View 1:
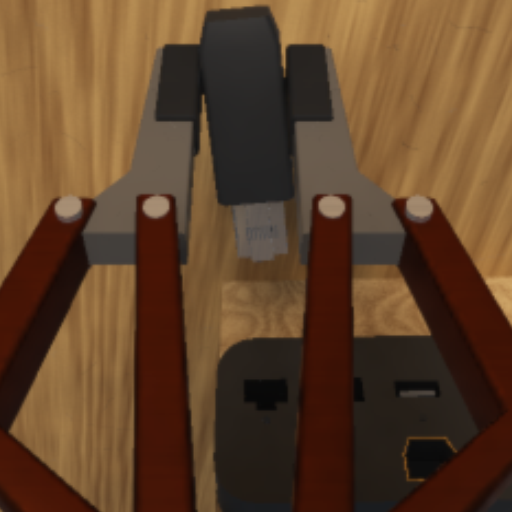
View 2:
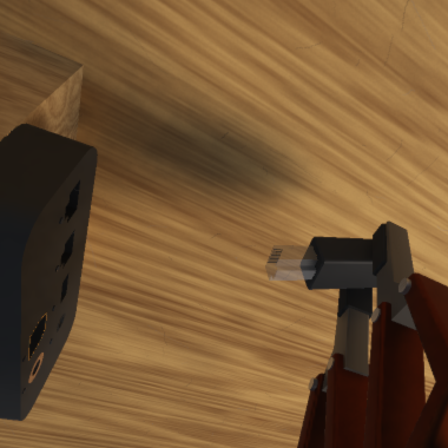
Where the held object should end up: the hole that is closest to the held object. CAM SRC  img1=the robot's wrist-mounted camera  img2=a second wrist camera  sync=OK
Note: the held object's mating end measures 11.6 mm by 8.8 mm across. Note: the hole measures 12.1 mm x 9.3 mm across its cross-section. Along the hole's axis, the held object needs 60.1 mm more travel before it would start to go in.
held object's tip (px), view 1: (262, 248)
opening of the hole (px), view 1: (265, 390)
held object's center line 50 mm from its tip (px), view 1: (240, 44)
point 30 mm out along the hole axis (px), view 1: (264, 323)
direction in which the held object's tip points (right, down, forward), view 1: [0.10, 0.95, 0.29]
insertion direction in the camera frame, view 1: [0.03, 0.82, 0.57]
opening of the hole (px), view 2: (73, 201)
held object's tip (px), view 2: (271, 263)
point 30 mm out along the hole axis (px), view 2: (181, 233)
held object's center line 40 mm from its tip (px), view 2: (367, 263)
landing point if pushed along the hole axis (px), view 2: (71, 204)
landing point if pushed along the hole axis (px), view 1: (266, 395)
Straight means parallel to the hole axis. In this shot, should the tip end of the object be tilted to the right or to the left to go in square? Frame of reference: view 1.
It should be tilted to the left.
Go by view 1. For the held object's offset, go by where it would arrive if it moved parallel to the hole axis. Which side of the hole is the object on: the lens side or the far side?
the lens side
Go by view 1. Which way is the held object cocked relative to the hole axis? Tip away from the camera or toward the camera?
toward
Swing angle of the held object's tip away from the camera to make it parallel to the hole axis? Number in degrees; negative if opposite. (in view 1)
17.6
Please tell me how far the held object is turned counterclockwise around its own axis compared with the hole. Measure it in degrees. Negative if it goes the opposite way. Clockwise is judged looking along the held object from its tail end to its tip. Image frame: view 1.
0.0
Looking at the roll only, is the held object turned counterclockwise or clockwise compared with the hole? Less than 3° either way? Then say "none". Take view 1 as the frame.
none
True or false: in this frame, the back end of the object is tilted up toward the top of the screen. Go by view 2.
True
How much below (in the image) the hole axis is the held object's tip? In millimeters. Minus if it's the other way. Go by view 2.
0.9
